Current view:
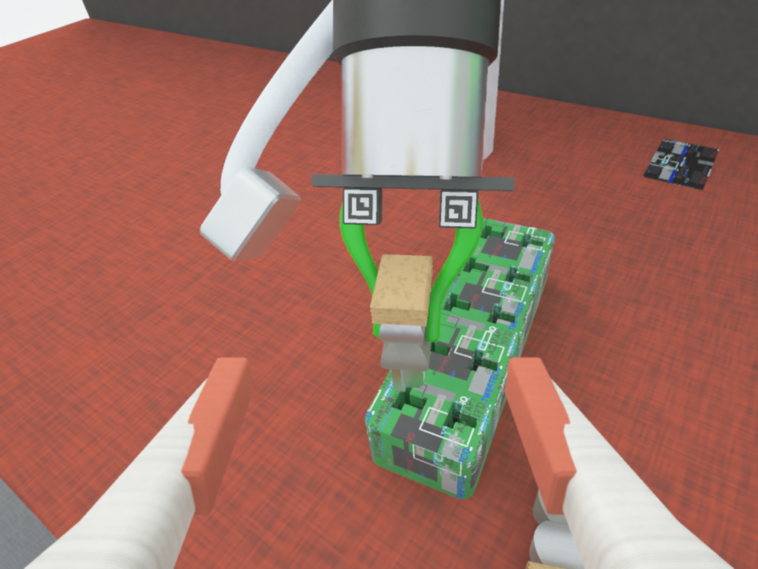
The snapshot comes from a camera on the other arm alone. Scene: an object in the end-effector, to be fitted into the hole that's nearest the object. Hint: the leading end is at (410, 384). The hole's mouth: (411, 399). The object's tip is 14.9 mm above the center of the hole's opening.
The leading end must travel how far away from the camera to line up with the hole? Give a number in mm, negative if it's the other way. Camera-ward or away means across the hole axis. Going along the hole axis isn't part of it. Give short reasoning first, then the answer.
Leading end at (410, 384), hole at (411, 399)
Gap along the axis ≈ 14.9 mm
Pushed straight in, it lands at (411, 399)
Its miss has a component of 0.0 px nearer to the camera
Scale that way ≈ 1.5 px/mm
Offset = 0.0 / 1.5 = 0.0 mm
=> 0.0
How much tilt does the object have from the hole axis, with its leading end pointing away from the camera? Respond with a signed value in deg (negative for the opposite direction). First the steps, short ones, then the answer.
Leading end at (410, 384)
50 mm back along its center line: (405, 322)
If it were straight, that would be at (405, 322)
The difference has a component of 0.0 px further from the camera
At about 1.54 px/mm, that's 0.0 / 1.54 = 0.0 mm
Its back end leans asin(0.0 / 50) = 0° that way
=> 0
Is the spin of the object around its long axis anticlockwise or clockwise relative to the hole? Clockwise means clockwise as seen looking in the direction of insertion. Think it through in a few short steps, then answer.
Across its leading end, its midline runs from (400, 383) to (419, 384)
Matched to the hole, that would run from (401, 381) to (419, 387)
So it's rolled about 17° anticlockwise
=> anticlockwise
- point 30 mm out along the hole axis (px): (408, 367)
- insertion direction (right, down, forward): [0.08, 0.73, 0.68]
